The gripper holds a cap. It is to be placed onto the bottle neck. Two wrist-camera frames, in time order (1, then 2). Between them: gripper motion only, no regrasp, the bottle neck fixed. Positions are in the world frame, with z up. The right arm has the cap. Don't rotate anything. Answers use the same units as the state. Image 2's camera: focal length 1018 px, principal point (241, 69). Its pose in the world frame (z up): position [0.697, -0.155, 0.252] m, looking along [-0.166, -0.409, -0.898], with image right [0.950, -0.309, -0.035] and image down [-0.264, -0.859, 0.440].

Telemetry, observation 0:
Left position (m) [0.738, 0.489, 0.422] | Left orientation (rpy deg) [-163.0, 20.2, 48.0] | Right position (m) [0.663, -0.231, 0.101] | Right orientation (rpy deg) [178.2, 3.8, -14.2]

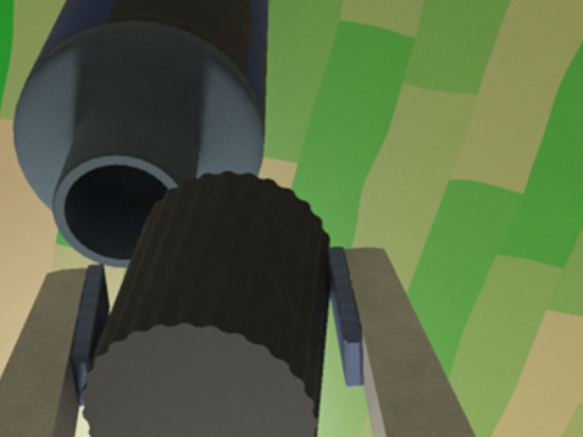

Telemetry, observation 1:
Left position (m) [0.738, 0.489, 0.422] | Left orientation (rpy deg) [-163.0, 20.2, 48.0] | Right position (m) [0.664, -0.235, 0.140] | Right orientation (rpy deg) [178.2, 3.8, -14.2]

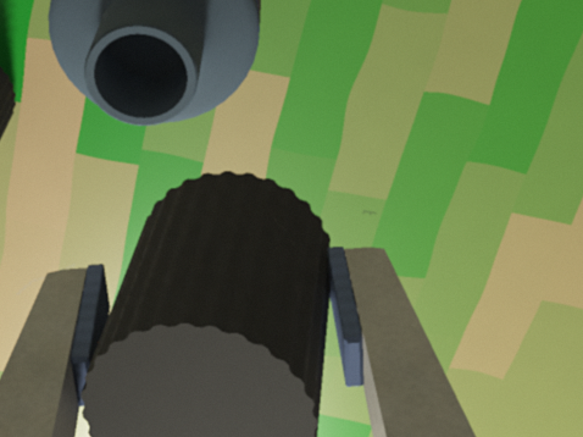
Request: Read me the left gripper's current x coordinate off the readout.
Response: 0.738
